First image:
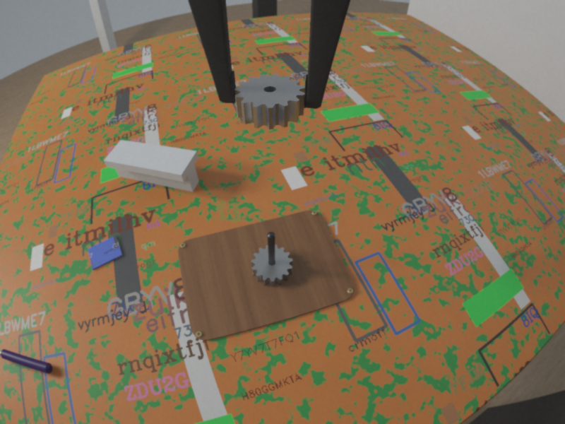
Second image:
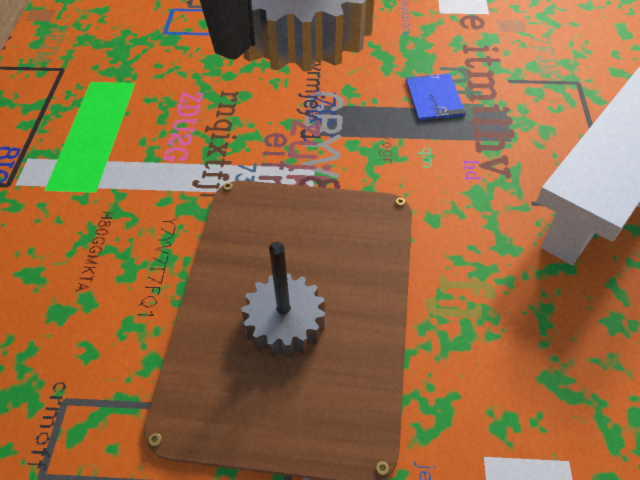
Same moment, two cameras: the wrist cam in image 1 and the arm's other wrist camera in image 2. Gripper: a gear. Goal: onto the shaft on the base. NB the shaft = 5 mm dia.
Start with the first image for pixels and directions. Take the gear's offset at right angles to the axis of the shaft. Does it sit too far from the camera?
Yes.
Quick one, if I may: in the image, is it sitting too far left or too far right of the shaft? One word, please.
right
